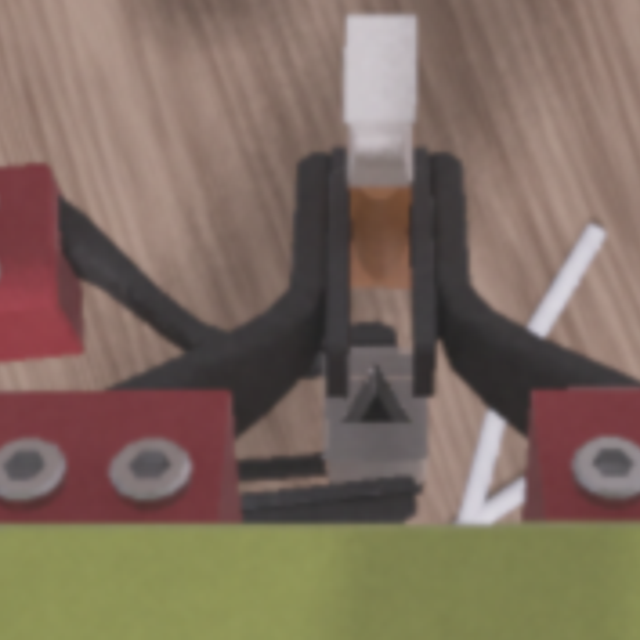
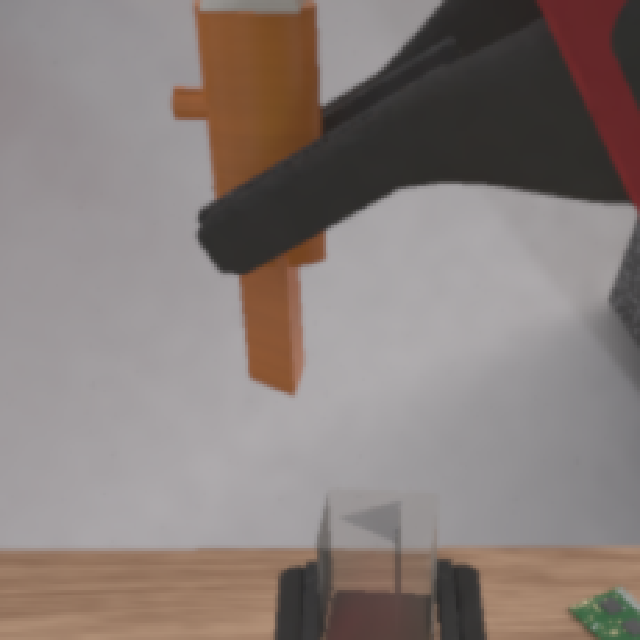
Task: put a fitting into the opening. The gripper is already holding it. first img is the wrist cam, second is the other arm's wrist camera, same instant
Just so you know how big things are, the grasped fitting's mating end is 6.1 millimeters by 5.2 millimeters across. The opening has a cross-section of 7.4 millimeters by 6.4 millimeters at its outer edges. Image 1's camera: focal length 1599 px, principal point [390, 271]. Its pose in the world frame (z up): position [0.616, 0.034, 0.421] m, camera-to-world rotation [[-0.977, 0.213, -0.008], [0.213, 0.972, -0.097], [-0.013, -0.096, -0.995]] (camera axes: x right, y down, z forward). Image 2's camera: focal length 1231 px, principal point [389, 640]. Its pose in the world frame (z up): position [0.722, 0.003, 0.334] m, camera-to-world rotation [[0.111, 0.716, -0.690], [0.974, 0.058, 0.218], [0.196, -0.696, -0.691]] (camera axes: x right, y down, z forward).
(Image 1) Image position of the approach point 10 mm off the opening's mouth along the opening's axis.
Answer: [376, 380]
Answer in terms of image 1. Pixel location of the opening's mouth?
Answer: [376, 402]
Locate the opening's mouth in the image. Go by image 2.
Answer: [378, 519]
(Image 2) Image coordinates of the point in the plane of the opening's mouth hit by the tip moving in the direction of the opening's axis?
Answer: [293, 513]
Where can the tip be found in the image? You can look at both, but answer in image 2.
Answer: [283, 381]
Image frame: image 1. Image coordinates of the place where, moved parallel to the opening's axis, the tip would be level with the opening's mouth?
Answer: [379, 317]
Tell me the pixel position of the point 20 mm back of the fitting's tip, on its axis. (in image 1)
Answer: [380, 203]
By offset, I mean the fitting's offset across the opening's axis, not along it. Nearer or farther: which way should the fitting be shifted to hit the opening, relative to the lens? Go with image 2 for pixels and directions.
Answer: Nearer
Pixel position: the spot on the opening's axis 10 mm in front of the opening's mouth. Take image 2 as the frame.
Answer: [377, 442]
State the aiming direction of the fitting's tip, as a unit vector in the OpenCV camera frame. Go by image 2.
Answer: [0.01, 0.74, 0.67]
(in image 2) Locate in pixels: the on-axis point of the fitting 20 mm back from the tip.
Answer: [268, 185]
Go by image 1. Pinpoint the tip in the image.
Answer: [380, 272]
